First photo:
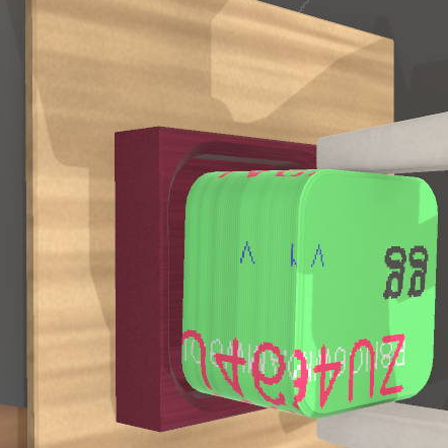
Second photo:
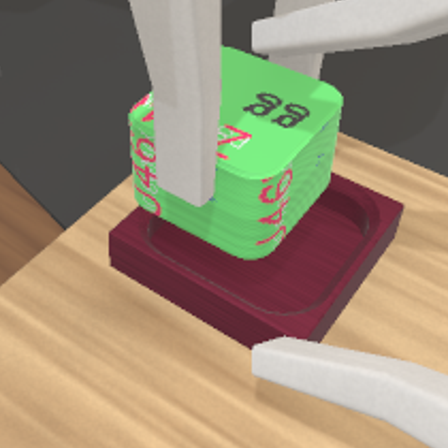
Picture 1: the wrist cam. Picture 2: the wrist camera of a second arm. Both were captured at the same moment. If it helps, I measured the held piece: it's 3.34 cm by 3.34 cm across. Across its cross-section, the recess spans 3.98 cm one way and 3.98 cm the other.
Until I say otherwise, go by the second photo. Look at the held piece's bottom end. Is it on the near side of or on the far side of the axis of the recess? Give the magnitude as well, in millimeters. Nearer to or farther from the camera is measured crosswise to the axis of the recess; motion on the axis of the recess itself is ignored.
far side, 3 mm
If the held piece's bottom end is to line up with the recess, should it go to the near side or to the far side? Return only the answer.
near side
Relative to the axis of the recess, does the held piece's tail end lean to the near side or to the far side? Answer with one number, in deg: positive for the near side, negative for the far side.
1
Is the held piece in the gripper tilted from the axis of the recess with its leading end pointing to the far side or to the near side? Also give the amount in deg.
far side, 1°
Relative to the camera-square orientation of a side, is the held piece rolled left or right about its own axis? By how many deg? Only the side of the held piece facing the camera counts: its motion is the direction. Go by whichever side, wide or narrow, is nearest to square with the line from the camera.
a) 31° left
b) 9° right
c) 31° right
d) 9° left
a
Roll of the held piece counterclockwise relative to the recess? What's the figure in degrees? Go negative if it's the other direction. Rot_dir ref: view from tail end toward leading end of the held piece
0
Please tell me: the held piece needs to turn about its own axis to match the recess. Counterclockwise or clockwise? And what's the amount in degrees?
0°
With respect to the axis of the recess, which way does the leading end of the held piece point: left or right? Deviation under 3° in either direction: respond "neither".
neither
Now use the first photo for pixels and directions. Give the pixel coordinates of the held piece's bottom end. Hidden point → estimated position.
[256, 279]
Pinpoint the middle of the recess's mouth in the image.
[261, 274]
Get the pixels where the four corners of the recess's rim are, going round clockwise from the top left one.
[177, 149], [330, 164], [331, 376], [178, 407]
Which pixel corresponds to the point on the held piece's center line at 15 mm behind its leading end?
[331, 287]
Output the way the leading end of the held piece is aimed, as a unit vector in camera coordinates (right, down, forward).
[-0.69, -0.04, 0.72]
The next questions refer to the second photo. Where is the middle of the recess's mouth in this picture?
[259, 217]
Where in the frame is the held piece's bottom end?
[232, 187]
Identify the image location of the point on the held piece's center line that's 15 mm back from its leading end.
[234, 134]
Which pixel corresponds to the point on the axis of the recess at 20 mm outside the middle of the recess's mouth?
[269, 145]
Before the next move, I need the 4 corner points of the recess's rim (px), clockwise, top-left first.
[130, 229], [231, 135], [384, 205], [296, 322]
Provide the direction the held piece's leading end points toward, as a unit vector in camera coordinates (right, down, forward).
[0.04, 0.75, 0.66]
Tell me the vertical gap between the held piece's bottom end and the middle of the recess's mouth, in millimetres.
5 mm
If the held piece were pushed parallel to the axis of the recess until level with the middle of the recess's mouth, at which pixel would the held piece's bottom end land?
[230, 204]
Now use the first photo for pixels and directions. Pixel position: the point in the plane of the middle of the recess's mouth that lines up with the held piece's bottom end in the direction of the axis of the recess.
[233, 278]
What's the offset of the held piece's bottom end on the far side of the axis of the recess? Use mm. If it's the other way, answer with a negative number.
-7
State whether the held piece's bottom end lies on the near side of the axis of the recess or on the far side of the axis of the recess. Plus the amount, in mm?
near side, 7 mm
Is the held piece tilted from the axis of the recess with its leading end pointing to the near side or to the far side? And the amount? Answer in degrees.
far side, 1°
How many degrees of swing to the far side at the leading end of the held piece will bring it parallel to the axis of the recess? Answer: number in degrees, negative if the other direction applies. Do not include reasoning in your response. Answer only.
-1
